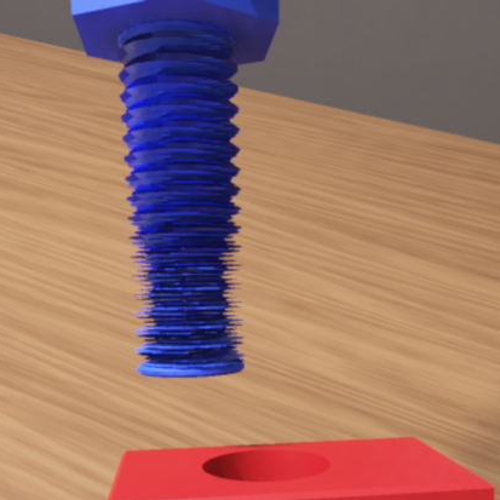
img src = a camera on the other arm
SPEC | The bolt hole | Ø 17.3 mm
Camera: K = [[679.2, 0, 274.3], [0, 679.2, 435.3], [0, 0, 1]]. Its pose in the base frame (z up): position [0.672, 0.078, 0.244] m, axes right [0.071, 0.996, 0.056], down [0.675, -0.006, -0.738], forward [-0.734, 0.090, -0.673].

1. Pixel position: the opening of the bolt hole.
[266, 464]
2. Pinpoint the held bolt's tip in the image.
[191, 371]
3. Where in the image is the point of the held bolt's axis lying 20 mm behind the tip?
[185, 228]
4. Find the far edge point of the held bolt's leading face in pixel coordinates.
[193, 366]
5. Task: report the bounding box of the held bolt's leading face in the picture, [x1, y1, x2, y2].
[141, 366, 241, 377]
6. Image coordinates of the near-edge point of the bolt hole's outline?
[270, 481]
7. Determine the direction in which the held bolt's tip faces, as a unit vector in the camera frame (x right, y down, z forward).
[0.02, 0.98, 0.21]
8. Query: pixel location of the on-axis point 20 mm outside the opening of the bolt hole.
[263, 313]
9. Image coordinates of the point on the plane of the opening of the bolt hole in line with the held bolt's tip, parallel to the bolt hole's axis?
[195, 448]
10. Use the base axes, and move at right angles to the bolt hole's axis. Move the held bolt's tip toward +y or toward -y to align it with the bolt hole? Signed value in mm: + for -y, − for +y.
-9.8
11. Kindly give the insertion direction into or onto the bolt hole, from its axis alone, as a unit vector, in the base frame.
[0.51, 0.03, -0.86]
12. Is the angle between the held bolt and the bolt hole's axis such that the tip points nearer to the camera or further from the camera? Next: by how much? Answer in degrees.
0 deg
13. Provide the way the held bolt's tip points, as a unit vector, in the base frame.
[0.51, 0.03, -0.86]
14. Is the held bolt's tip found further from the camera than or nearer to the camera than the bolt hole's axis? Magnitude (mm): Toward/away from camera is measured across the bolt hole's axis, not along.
Further, 10.6 mm
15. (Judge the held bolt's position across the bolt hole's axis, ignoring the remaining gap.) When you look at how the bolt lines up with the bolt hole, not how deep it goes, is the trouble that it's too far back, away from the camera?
Yes
